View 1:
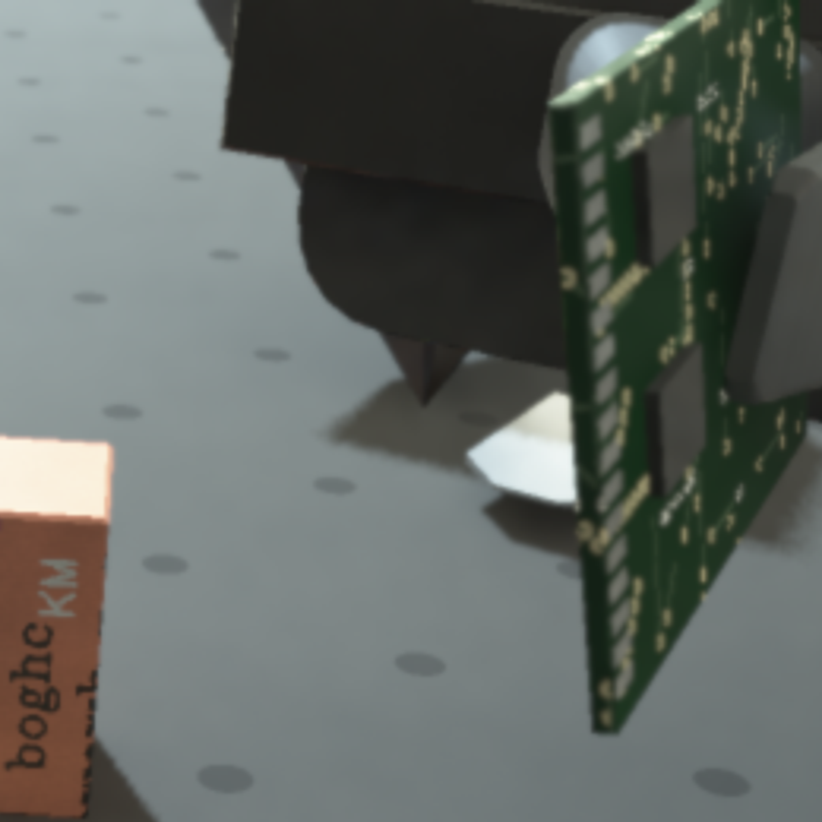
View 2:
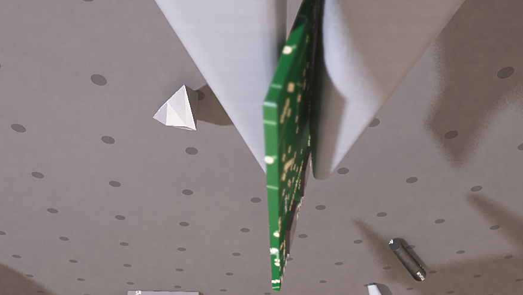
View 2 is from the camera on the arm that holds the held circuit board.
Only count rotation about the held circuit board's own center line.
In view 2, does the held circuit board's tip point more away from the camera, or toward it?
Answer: Away

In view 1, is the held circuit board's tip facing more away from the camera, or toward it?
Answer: Toward

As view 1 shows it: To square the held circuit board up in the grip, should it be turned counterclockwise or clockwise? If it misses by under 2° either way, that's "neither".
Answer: Clockwise

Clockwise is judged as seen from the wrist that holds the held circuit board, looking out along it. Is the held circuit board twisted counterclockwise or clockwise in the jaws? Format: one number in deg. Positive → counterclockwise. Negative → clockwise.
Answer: -14
